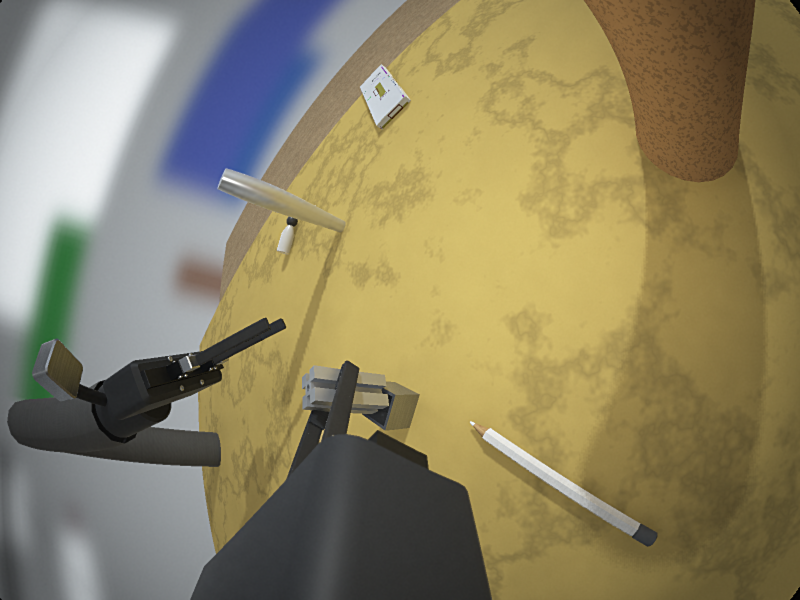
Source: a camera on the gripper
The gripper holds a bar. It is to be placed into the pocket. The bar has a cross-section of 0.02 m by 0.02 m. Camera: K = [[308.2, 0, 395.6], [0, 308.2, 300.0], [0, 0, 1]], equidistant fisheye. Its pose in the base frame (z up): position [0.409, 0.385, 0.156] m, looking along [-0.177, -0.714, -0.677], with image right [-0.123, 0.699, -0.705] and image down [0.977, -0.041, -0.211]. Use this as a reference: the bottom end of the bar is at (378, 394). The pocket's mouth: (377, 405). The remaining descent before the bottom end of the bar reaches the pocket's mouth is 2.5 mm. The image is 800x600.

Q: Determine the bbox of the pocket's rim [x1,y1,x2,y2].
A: [364, 384, 392, 426]
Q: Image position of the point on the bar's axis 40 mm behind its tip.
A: (318, 389)
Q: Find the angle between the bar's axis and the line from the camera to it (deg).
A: 57.5 degrees
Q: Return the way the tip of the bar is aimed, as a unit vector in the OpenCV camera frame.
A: [0.81, 0.23, 0.54]
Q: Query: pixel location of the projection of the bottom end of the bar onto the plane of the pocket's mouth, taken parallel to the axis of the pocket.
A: (381, 394)
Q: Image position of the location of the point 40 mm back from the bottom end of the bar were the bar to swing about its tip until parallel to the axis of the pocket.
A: (323, 393)
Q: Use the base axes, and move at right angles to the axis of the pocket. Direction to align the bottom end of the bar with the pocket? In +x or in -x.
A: +x
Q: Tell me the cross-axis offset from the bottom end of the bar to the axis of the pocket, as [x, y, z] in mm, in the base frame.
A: [7.1, -2.0, 0.0]
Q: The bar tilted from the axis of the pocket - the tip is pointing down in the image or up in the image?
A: down
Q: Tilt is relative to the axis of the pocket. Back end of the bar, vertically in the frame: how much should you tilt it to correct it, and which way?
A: 3.5°, down
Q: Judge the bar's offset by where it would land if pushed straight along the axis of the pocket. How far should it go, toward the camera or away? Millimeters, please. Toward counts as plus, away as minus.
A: -3.4 mm
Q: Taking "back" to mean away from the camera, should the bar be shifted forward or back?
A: back
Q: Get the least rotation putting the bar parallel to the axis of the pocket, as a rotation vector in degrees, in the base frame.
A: [-10, 2, 0]
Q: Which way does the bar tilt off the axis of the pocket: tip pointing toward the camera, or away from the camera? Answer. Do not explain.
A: toward
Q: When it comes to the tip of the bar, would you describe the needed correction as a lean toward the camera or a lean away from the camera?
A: Away
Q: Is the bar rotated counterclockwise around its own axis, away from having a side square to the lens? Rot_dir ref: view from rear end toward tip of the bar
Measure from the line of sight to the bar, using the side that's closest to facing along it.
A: yes
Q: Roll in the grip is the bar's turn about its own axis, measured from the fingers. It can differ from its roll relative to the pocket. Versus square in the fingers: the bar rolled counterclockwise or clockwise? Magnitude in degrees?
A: clockwise, 25.6 degrees
